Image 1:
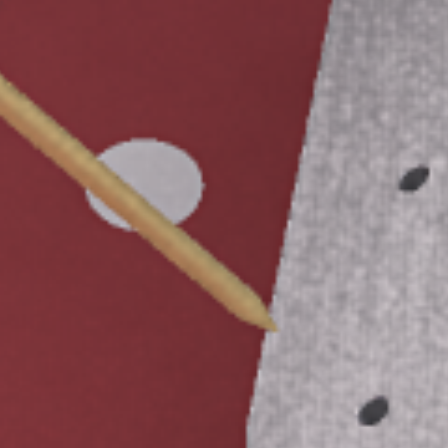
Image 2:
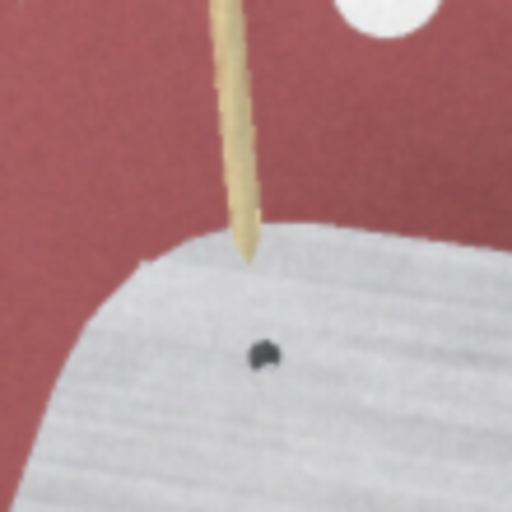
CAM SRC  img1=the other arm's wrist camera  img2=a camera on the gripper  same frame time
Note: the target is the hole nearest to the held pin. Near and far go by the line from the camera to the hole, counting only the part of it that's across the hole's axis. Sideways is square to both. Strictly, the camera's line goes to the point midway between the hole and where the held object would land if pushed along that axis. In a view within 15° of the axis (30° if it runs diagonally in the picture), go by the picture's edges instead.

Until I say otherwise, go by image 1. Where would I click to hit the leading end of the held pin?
(276, 331)
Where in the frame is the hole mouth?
(373, 410)
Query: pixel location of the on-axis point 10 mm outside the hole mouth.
(308, 336)
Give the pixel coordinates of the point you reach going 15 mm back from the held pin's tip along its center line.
(143, 217)
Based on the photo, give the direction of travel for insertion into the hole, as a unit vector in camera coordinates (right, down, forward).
[0.56, 0.50, 0.66]
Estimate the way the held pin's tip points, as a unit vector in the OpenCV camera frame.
[0.68, 0.48, 0.55]
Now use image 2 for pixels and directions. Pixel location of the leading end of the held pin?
(249, 263)
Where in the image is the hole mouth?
(264, 355)
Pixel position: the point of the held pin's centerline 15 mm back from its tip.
(237, 131)
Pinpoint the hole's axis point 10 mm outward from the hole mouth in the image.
(249, 296)
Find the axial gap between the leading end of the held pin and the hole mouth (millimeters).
11.7 mm
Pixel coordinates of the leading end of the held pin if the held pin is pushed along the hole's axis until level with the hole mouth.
(266, 334)
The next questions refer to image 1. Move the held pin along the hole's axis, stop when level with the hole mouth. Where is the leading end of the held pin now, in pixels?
(353, 418)
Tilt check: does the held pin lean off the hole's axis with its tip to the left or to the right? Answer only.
right
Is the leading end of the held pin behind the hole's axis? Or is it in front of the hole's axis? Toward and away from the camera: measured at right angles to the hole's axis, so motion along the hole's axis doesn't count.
behind
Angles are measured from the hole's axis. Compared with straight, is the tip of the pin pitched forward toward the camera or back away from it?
The tip is pitched forward toward the camera.
